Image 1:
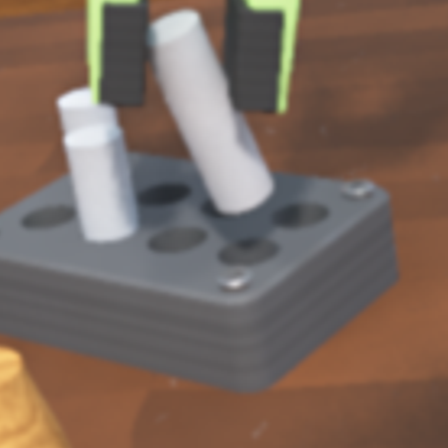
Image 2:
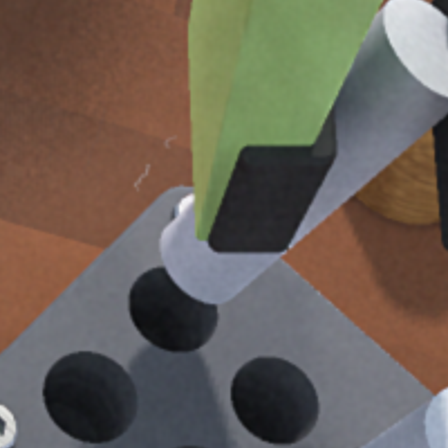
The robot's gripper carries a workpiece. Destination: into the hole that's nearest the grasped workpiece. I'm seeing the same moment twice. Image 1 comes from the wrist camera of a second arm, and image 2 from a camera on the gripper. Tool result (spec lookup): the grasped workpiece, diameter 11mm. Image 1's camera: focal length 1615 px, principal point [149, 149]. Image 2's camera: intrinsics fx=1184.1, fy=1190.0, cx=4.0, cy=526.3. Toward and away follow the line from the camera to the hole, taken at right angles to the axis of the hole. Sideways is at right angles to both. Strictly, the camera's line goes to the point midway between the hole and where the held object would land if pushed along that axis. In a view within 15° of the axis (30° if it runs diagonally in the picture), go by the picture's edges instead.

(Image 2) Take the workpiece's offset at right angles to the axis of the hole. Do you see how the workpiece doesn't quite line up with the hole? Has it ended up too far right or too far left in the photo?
It's ended up too far left.
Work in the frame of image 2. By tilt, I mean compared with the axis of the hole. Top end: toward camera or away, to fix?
toward
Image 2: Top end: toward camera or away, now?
away
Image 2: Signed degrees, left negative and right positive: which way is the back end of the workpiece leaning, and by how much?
+8°
